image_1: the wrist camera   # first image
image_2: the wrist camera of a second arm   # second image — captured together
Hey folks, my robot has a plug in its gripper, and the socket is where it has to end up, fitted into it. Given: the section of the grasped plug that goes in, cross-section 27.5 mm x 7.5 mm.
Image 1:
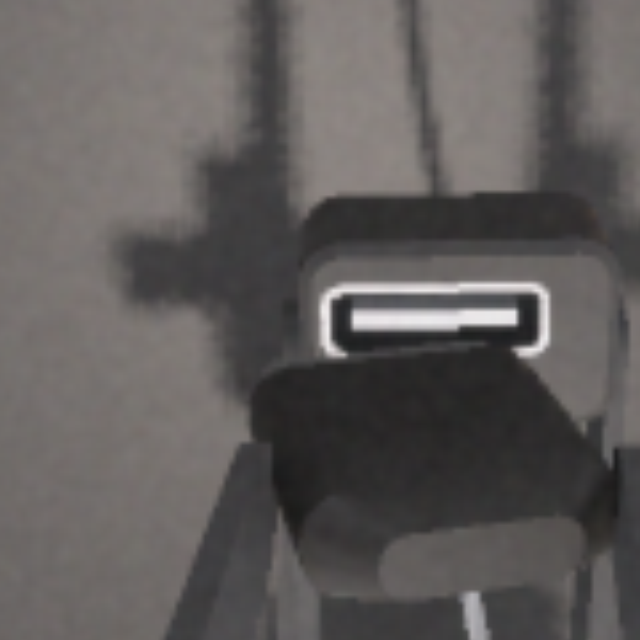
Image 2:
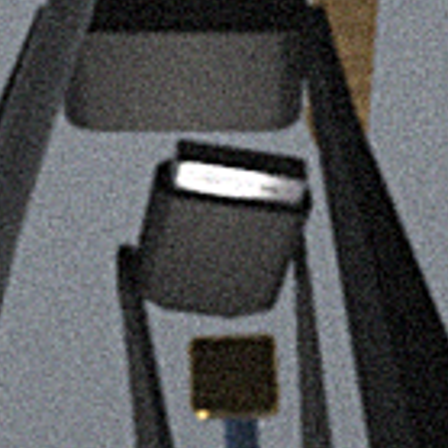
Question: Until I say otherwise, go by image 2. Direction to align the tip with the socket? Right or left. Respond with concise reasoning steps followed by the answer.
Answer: Tip at [242, 159], socket at [202, 80]
Gap along the axis ≈ 21.6 mm
Pushed straight in, it lands at [245, 76]
Its miss has a component of 42.9 px right
Scale that way ≈ 5.27 px/mm
Offset = 42.9 / 5.27 = 8.1 mm
Answer: Left

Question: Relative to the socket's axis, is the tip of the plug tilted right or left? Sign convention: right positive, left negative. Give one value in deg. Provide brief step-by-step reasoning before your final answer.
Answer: Tip at [242, 159]
30 mm back along its center line: [212, 257]
If it were straight, that would be at [239, 258]
The difference has a component of 27.4 px left
At about 4.52 px/mm, that's 27.4 / 4.52 = 6.1 mm
Its rear end leans asin(6.1 / 30) = 12° that way, so its tip points right
Answer: 12

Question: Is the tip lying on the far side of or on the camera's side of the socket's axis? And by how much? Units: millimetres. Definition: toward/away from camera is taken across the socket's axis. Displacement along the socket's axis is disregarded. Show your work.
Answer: Image 2: tip at [242, 159], socket at [202, 80]
Image 1: tip at [378, 378], socket at [436, 321]
Let g be the gap along the axis, d the offset away from image 2's camera, and s the offset to the right in image 2
s ≈ 8.1 mm
In image 2 it looks 16.1 mm out along the axis: 0.78 g - 0.63 d + 0.02 s = 16.1
In image 1 it looks 5.7 mm out along the axis: 0.36 g - 0.93 d - 0.11 s = 5.7
Solving: g = 21.4 mm, d = 1.2 mm
Answer: Far side, 1.2 mm

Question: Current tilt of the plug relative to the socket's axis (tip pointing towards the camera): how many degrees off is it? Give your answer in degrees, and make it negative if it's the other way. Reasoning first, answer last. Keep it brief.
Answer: Tip at [242, 159]
30 mm back along its center line: [212, 257]
If it were straight, that would be at [239, 258]
The difference has a component of 2.0 px towards the camera
At about 3.5 px/mm, that's 2.0 / 3.5 = 0.6 mm
Its rear end leans asin(0.6 / 30) = 1° that way, so its tip points away from the camera
Answer: -1
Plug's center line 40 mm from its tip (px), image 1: [468, 533]
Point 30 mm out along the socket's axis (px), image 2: [202, 192]
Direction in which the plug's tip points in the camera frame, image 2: [0.20, -0.79, -0.58]
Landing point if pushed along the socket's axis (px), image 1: [374, 314]

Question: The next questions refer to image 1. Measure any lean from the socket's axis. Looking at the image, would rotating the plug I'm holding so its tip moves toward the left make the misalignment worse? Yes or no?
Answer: Yes

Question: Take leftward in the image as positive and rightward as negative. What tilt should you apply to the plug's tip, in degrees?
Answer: -12°
